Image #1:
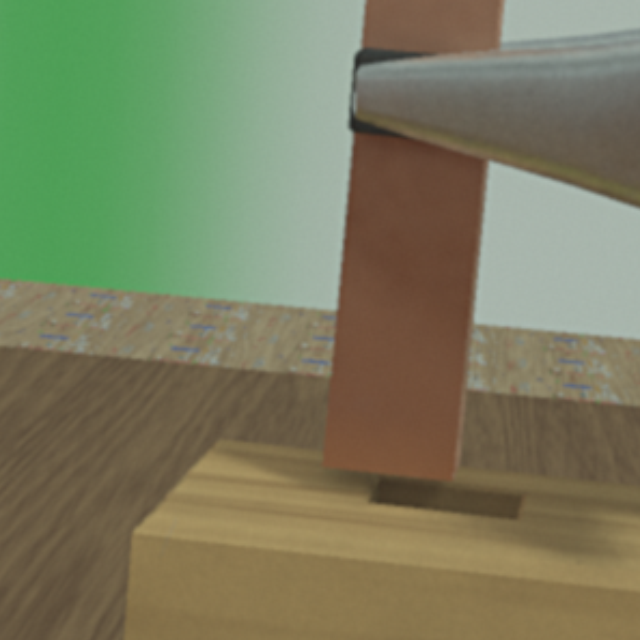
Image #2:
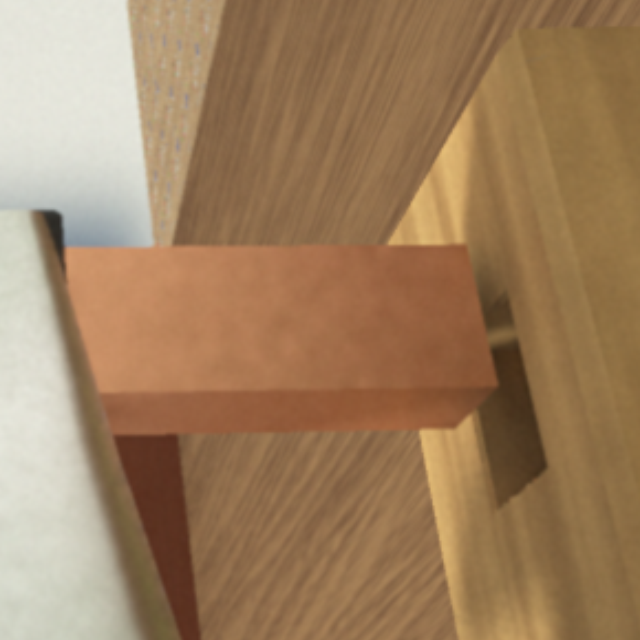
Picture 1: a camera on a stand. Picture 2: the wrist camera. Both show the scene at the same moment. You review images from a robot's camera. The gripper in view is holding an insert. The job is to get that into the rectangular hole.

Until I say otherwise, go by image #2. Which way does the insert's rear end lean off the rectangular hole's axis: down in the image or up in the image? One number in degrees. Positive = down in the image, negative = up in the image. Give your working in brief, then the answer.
Tip at (461, 337)
30 mm back along its center line: (162, 341)
If it were straight, that would be at (161, 346)
The difference has a component of 4.5 px up in the image
At about 10.16 px/mm, that's 4.5 / 10.16 = 0.4 mm
Its rear end leans asin(0.4 / 30) = 1° that way, so its tip points down in the image
Answer: -1
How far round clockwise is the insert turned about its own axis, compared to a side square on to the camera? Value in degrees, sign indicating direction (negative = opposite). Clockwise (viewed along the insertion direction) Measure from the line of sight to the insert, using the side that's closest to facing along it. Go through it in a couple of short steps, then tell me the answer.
Across its tip, its midline runs from (446, 270) to (476, 408)
Square to the camera, that would run from (460, 261) to (461, 414)
So it's rolled about 26° counterclockwise
Answer: -26
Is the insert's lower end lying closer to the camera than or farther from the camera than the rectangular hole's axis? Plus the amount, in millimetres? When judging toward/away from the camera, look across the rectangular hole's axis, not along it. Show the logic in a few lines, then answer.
Image #2: tip at (461, 337), rectangular hole at (499, 404)
Image #1: tip at (392, 464), rectangular hole at (446, 496)
Let g be the gap along the axis, d the offset away from image #2's camera, and s the offset downward in image #2
s ≈ -6.6 mm
In image #2 it looks 3.2 mm out along the axis: 0.92 g + 0.39 d + 0.01 s = 3.2
In image #1 it looks 3.1 mm out along the axis: 0.97 g - 0.22 d - 0.11 s = 3.1
Solving: g = 2.8 mm, d = 1.7 mm
Answer: 1.7 mm farther
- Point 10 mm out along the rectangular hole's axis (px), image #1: (454, 413)
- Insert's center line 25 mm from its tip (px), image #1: (412, 256)
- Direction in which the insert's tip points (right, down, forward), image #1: [-0.10, 0.99, 0.09]
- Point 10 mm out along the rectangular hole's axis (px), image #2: (398, 407)
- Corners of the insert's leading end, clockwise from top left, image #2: (466, 244), (498, 386), (455, 429), (428, 295)
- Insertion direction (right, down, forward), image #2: [1.00, -0.03, 0.03]
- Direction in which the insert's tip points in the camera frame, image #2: [1.00, -0.01, 0.06]
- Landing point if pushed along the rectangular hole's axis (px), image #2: (489, 337)
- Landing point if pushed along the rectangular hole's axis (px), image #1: (390, 488)
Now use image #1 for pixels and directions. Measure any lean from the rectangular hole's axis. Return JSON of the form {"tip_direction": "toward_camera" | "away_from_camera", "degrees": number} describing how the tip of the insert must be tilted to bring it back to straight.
{"tip_direction": "away_from_camera", "degrees": 2}
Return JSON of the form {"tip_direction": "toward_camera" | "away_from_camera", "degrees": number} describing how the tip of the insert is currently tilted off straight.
{"tip_direction": "toward_camera", "degrees": 2}
